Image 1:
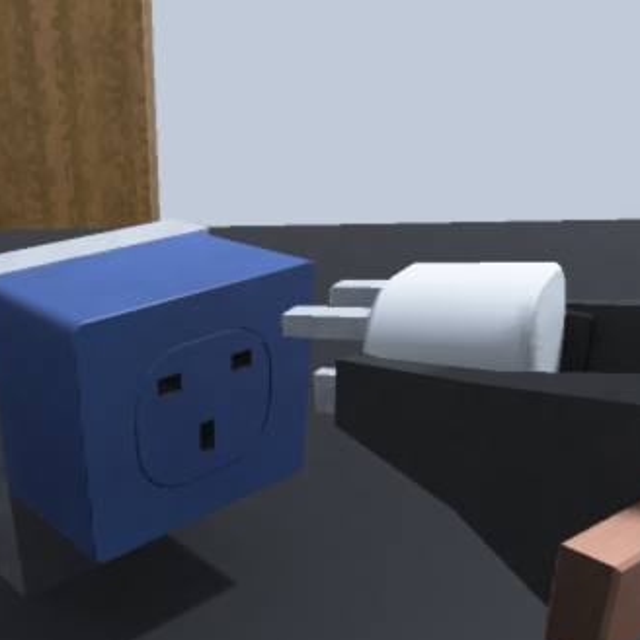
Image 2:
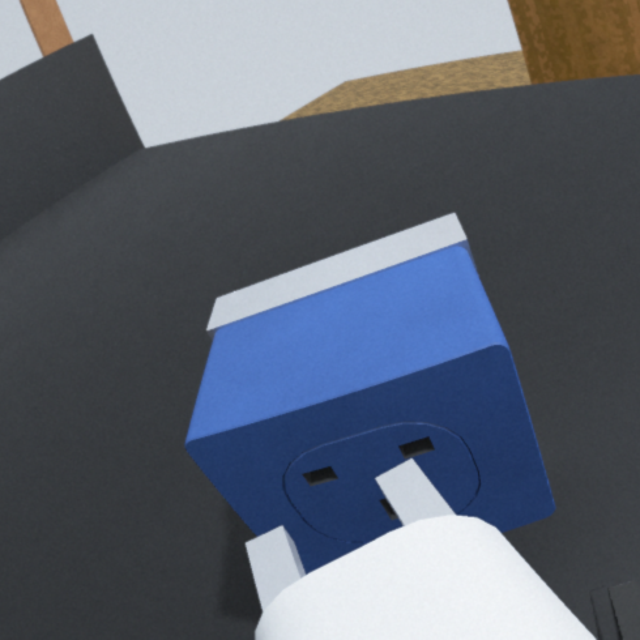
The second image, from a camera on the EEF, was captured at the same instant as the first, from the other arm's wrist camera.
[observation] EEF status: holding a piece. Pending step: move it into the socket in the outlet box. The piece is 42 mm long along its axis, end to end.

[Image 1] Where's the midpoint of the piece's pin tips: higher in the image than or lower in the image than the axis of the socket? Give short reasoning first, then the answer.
Leading end at (314,353), socket at (207,409)
Gap along the axis ≈ 31.5 mm
Pushed straight in, it lands at (211,316)
Its miss has a component of 87.0 px up in the image
Scale that way ≈ 4.32 px/mm
Offset = 87.0 / 4.32 = 20.1 mm
So: Higher
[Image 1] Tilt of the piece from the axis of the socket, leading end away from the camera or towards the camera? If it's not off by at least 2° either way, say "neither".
Towards
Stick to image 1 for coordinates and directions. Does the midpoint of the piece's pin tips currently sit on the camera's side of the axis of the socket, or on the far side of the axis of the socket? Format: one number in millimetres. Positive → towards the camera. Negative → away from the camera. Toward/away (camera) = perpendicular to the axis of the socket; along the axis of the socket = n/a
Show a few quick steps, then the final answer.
Image 1: leading end at (314,353), socket at (207,409)
Image 2: leading end at (357,547), socket at (383,489)
Let g be the gap along the axis, d the offset away from image 1's camera, and s the offset downward in image 1
s ≈ -20.1 mm
In image 1 it looks 14.1 mm out along the axis: 0.72 g + 0.69 d + 0.05 s = 14.1
In image 2 it looks -5.1 mm across the axis (right is positive): 0.96 d - 0.27 s = -5.1
Solving: g = 31.5 mm, d = -11.0 mm
So: 11.0
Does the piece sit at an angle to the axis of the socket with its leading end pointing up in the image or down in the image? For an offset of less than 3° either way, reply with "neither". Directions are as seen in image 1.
Down
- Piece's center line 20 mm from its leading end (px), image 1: (415,360)
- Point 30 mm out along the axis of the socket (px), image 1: (298,454)
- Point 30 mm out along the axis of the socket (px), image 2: (395,603)
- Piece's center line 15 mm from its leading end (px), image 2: (389,610)
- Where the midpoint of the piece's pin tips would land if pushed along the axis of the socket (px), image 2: (350,418)
